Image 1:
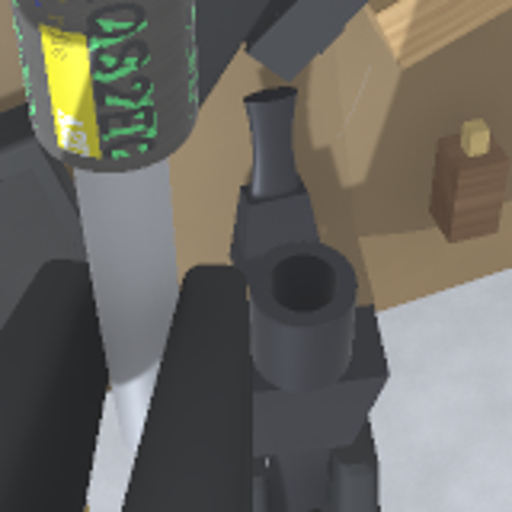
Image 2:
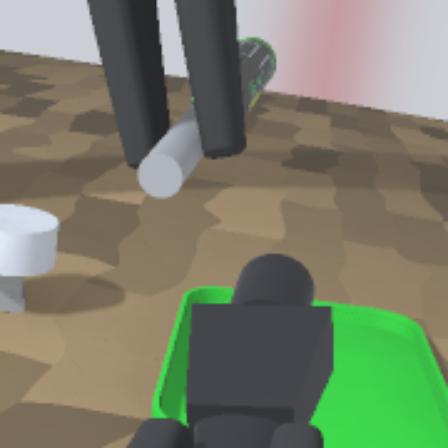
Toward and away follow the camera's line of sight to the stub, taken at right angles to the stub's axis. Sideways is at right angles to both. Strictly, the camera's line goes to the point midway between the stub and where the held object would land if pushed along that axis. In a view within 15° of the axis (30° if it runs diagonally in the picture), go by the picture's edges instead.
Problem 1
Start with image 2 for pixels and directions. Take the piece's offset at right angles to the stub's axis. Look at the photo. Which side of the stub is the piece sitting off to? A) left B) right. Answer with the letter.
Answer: B
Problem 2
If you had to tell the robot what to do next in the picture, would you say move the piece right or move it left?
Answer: I'd say move it left.
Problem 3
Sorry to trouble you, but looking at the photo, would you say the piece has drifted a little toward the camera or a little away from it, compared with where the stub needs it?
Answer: away
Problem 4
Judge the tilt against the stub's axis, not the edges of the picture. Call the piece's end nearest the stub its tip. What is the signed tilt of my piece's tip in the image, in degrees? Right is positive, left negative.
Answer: -2°
